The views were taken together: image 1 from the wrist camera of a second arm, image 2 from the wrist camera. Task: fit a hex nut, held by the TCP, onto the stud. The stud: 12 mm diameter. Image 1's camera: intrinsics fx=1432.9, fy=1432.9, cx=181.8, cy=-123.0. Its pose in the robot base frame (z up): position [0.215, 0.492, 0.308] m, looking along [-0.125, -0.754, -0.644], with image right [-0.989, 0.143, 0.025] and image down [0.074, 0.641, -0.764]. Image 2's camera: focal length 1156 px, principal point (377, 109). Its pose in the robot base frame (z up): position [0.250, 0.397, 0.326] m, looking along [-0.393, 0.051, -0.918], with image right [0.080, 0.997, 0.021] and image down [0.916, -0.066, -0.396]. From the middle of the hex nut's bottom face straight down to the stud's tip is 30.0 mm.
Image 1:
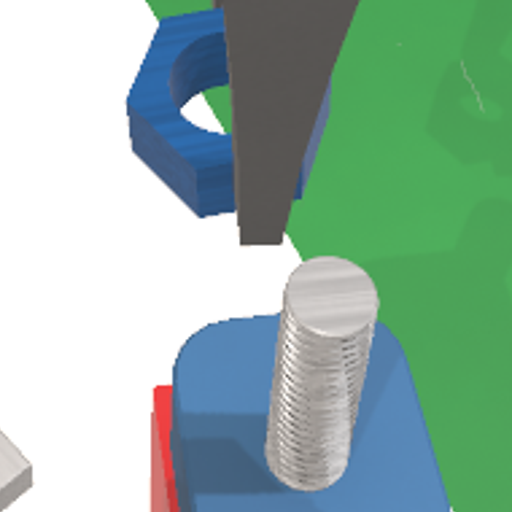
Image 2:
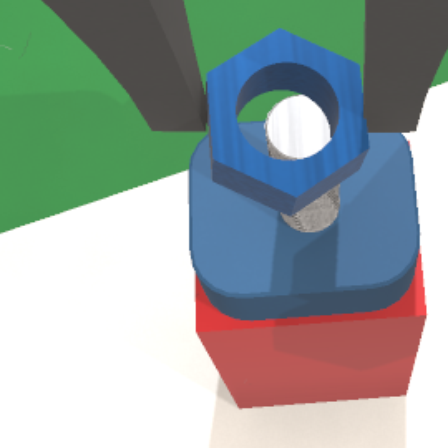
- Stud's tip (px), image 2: (301, 126)
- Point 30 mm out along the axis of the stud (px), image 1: (356, 136)
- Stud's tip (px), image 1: (331, 293)
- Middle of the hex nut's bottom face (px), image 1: (231, 133)

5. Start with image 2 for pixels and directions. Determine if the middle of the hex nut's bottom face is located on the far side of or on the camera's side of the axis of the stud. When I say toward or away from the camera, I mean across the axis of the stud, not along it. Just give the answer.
Camera's side

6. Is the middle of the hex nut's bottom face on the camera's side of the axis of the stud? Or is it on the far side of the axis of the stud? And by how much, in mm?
13.5 mm to the camera's side
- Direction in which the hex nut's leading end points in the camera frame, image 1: [0.04, 0.67, 0.74]

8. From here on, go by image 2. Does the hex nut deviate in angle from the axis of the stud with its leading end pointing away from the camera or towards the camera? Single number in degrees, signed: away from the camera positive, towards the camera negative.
5

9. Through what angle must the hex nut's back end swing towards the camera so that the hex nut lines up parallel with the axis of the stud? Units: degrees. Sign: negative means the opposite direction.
-5
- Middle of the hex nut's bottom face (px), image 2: (282, 135)
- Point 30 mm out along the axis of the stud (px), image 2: (292, 42)
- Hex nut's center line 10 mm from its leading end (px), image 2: (287, 111)
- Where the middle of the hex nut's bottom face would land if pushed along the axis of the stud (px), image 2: (292, 208)
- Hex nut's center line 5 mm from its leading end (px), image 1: (230, 108)
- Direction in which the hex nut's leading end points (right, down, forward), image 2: [-0.14, 0.33, 0.93]
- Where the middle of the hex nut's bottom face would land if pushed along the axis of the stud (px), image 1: (219, 291)

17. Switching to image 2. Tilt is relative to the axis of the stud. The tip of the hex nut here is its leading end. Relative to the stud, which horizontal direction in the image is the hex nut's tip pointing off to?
Left

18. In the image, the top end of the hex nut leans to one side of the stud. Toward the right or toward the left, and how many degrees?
Toward the right, 6°

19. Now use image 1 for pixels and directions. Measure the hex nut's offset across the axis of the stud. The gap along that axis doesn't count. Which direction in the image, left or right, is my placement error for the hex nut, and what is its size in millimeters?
Left, 13.6 mm

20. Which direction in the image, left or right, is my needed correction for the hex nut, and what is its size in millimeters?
Right, 13.6 mm
